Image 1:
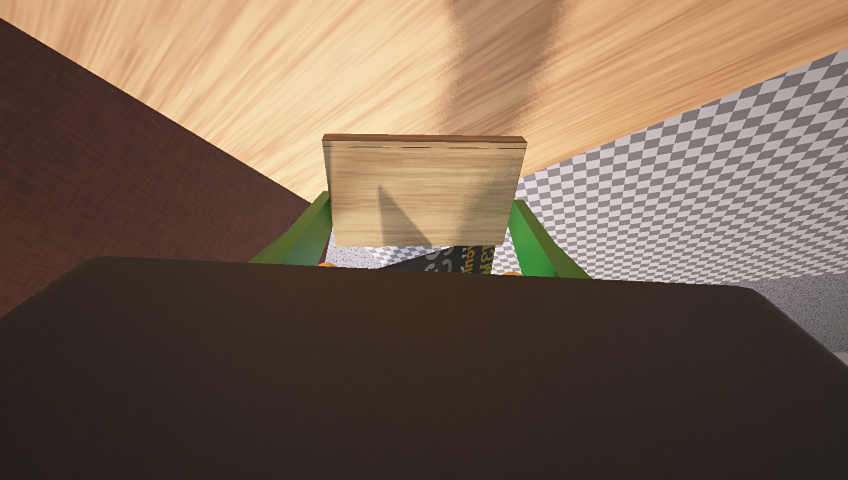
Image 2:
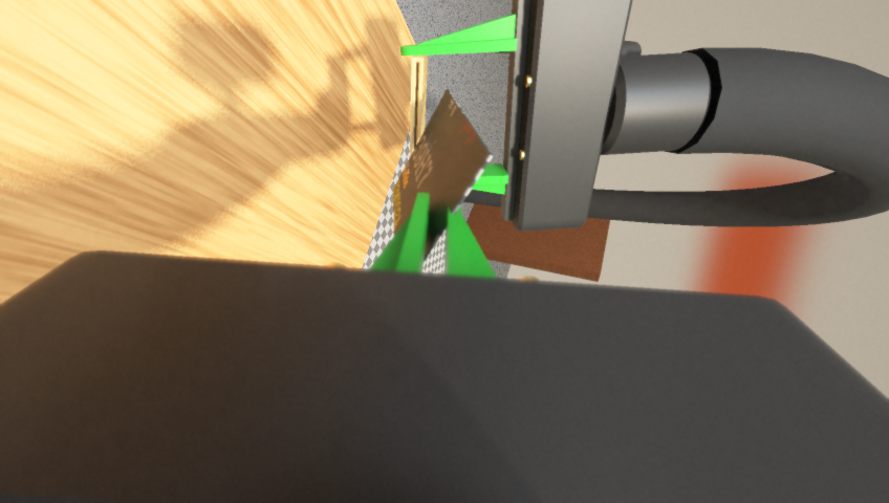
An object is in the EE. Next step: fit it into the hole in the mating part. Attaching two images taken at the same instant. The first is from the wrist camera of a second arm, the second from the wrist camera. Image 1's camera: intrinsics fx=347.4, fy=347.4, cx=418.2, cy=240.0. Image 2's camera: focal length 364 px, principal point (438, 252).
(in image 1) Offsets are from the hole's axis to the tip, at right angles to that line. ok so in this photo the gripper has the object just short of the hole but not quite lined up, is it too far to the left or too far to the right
too far to the right
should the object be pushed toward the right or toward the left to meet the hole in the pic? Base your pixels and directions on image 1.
toward the left
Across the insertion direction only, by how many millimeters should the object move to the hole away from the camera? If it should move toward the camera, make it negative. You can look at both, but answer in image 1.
+1.1 mm
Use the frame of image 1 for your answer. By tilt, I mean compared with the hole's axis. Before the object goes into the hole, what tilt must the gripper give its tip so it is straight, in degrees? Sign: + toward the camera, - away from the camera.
+8°
